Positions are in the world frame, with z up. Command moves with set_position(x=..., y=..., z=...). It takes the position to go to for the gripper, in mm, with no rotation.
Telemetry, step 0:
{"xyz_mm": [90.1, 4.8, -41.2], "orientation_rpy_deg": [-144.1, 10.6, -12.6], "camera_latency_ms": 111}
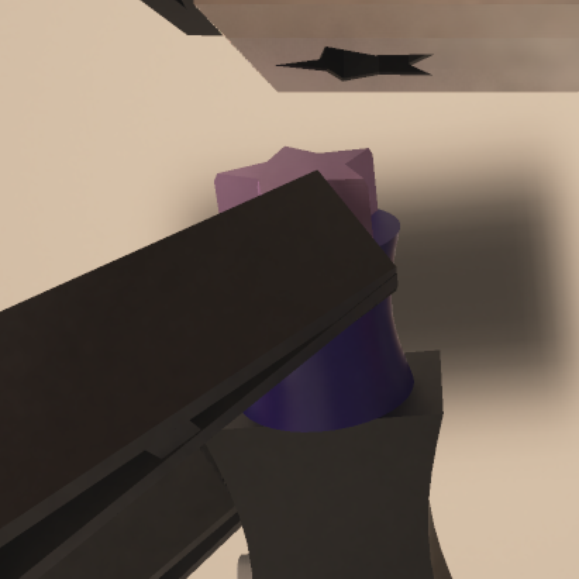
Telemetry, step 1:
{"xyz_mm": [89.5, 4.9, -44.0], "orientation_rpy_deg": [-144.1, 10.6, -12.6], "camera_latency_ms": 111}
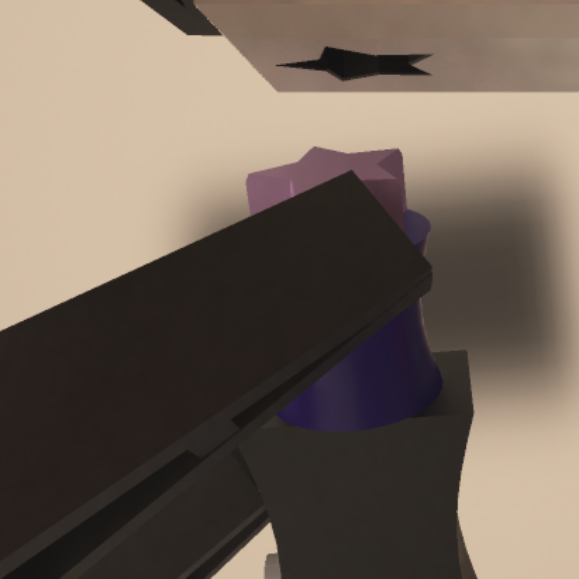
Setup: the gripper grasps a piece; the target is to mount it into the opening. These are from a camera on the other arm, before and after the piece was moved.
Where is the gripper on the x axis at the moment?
89.5
